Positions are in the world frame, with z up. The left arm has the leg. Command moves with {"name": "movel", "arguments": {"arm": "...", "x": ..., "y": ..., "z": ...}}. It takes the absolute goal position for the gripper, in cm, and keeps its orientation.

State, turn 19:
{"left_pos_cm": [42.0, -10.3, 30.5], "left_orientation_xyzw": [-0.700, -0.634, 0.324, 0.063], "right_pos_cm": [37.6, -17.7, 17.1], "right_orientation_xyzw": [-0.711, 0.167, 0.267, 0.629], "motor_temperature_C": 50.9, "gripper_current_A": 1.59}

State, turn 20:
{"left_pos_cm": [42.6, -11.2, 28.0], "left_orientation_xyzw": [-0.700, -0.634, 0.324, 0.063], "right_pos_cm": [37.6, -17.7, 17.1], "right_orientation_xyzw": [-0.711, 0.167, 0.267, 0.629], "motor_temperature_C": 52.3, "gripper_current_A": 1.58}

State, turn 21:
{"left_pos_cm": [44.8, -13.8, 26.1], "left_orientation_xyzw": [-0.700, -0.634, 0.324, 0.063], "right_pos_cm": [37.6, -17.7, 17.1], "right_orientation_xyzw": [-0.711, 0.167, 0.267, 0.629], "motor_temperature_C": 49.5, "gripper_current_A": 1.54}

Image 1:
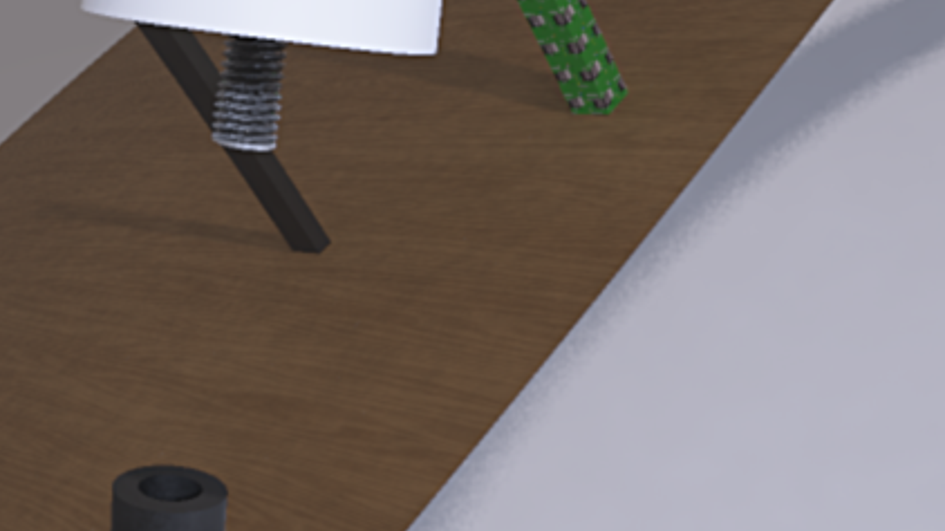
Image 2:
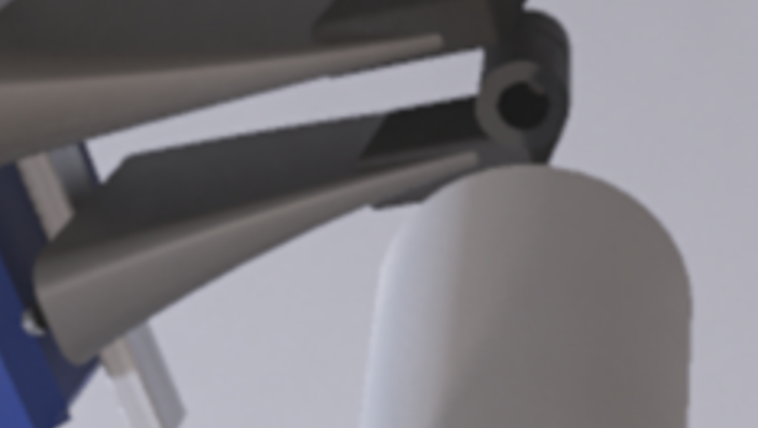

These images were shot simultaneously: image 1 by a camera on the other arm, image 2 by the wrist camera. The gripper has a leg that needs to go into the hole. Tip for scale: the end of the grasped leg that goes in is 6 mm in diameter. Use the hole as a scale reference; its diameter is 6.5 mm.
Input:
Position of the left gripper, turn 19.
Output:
[42.0, -10.3, 30.5]

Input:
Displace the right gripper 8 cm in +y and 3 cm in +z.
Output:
{"name": "movel", "arguments": {"arm": "right", "x": 37.6, "y": -9.7, "z": 20.1}}

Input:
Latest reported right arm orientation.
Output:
[-0.711, 0.167, 0.267, 0.629]
